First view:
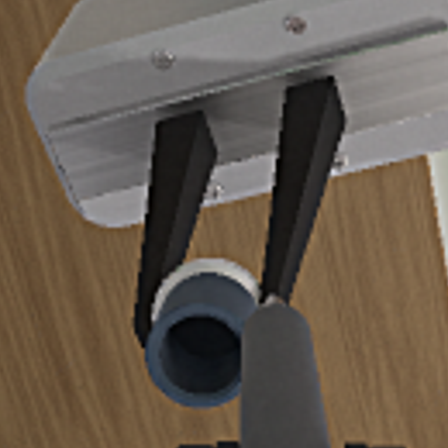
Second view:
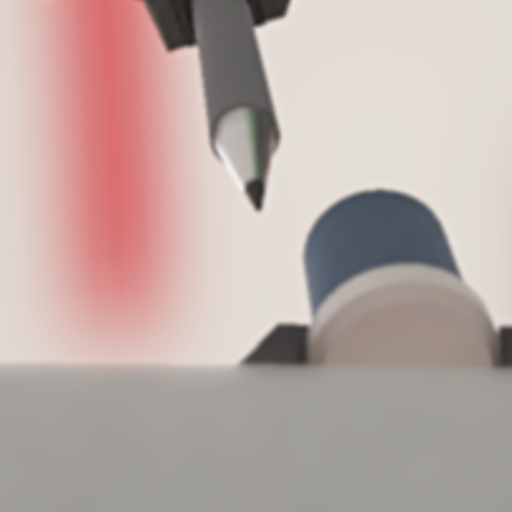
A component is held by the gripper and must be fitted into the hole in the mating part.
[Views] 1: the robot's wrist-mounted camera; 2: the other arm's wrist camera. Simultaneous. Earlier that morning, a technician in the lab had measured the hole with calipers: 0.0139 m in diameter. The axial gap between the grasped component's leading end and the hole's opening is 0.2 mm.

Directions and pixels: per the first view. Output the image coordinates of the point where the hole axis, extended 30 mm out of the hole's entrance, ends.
x=183, y=422
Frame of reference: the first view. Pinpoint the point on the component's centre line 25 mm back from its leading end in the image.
x=276, y=340
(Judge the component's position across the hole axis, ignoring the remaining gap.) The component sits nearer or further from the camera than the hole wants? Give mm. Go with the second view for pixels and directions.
Nearer, 9.0 mm.
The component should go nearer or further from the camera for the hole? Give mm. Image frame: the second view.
Further, 9.0 mm.
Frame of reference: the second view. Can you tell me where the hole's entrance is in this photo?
x=375, y=253
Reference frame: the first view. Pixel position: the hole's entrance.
x=200, y=356
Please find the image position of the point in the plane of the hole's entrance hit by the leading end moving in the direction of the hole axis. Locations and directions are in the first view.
x=273, y=295
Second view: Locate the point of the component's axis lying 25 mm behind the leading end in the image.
x=244, y=131
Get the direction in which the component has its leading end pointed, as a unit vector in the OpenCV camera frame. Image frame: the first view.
[-0.04, -0.29, 0.96]
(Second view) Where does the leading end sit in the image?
x=258, y=208
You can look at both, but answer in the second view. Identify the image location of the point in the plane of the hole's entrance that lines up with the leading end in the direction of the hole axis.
x=258, y=209
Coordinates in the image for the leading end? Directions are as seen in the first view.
x=273, y=295
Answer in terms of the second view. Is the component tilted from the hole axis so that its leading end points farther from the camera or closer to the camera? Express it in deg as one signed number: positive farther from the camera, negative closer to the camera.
0
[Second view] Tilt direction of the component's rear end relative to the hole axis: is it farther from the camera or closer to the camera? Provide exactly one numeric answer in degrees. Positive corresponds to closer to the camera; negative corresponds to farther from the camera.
0
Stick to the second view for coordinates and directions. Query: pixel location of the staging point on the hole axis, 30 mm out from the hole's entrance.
x=350, y=156
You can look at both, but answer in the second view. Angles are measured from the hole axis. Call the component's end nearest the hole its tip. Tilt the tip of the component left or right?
Left
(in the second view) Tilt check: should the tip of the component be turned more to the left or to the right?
left
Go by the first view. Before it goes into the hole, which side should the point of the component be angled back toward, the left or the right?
It should be angled back toward the right.
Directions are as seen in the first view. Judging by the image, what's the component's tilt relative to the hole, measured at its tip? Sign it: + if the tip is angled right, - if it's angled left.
-2°
